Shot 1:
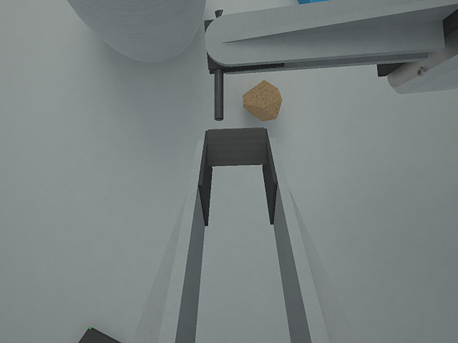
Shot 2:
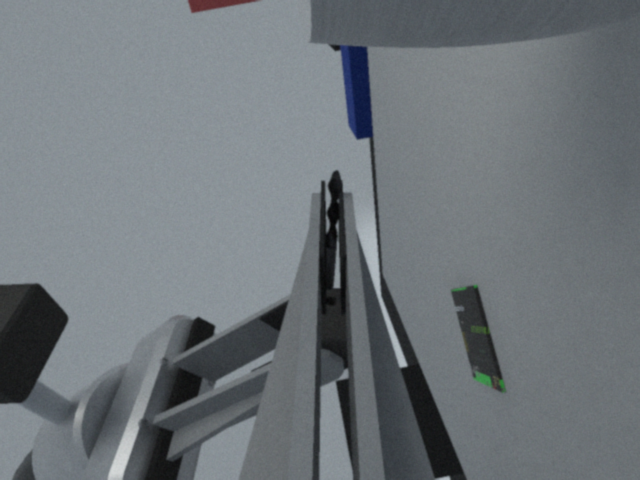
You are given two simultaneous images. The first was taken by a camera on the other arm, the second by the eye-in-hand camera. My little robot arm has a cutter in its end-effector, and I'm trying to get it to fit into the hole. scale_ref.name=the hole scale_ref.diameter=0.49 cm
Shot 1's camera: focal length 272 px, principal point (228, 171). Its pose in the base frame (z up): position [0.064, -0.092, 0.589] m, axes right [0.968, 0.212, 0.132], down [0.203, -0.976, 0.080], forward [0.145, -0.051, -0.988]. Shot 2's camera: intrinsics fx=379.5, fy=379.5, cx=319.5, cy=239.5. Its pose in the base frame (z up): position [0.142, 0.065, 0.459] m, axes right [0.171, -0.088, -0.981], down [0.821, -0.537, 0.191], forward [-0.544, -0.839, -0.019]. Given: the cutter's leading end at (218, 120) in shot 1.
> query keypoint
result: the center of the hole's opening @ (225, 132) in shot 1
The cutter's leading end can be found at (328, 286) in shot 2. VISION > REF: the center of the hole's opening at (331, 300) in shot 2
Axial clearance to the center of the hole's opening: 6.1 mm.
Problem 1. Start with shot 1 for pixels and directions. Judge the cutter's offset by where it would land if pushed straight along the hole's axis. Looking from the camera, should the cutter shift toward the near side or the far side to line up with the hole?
Far side

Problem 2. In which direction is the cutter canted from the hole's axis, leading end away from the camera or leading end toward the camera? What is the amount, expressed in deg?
3° toward

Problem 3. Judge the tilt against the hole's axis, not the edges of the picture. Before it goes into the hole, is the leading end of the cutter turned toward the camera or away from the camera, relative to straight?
toward

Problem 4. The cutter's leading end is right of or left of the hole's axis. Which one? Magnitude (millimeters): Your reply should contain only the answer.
3 mm left

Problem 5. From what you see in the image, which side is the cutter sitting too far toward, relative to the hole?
The left

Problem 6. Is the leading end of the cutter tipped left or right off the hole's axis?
left

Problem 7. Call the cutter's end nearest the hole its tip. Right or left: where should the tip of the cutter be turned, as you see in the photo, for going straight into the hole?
right
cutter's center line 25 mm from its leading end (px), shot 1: (218, 69)
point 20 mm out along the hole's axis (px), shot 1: (224, 91)
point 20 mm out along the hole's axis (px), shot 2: (330, 268)
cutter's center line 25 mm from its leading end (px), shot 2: (331, 242)
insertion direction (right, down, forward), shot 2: [0.03, 0.73, 0.68]
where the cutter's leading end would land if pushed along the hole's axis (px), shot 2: (328, 295)
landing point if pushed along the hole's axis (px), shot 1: (219, 132)
